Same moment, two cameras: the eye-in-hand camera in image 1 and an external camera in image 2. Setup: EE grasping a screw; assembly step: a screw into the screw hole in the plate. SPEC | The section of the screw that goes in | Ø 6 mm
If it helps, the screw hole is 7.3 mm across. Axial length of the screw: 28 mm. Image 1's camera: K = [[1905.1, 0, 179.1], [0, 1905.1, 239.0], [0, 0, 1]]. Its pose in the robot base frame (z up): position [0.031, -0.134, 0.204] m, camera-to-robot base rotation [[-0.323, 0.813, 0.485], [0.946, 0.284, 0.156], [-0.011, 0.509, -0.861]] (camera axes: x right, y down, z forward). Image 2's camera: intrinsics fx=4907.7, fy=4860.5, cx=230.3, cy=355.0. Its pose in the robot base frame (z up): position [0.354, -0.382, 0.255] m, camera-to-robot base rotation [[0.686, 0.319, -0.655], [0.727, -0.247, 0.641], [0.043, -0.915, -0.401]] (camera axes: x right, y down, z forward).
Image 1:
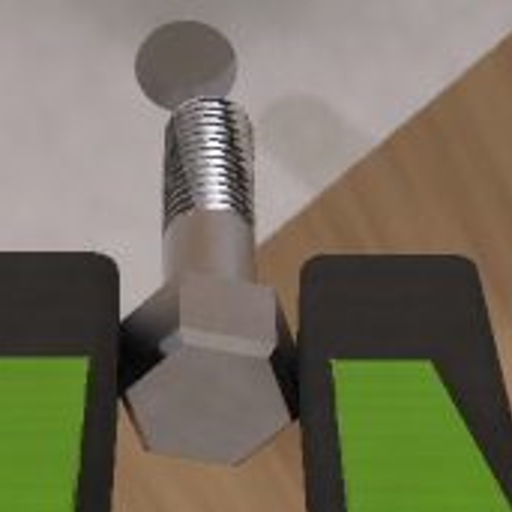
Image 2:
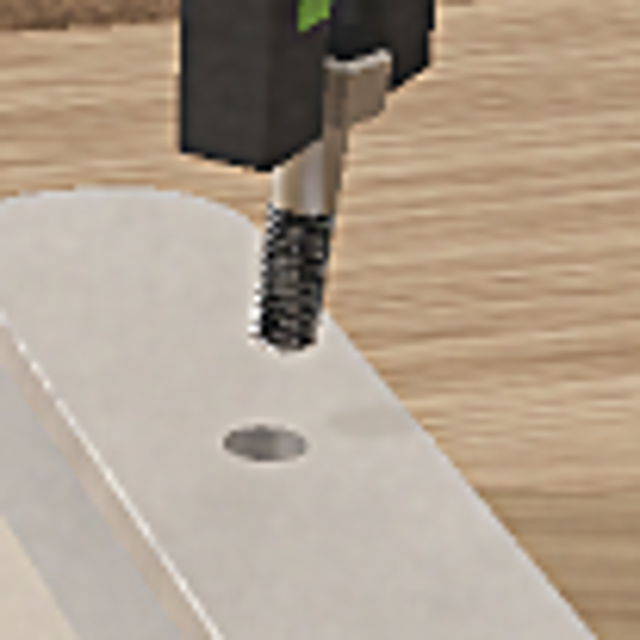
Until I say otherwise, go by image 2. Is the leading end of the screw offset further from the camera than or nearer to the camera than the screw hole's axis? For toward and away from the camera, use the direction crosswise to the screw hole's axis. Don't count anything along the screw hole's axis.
further
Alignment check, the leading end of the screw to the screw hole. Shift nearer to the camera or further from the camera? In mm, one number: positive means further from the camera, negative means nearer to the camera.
-1.3
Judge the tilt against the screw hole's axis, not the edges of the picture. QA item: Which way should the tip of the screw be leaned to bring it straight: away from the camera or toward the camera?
The tip should be leaned 2.7° toward the camera.
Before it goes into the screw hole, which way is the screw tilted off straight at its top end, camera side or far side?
Camera side
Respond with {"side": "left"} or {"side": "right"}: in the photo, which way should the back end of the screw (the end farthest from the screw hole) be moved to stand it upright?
{"side": "left"}
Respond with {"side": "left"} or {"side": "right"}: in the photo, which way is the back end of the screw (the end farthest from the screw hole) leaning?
{"side": "right"}
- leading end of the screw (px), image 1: (209, 131)
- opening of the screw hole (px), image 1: (186, 67)
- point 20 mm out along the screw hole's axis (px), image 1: (183, 206)
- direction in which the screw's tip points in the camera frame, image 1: [0.01, -0.59, 0.80]
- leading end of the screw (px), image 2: (282, 338)
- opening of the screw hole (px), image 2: (265, 443)
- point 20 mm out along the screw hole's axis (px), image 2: (276, 227)
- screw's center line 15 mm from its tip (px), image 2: (306, 178)
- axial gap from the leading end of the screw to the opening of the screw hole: 9.3 mm
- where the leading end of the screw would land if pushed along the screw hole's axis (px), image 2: (276, 437)
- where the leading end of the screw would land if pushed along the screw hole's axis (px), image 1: (208, 70)
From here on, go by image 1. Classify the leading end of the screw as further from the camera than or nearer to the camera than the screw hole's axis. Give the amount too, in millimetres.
0.2 mm further
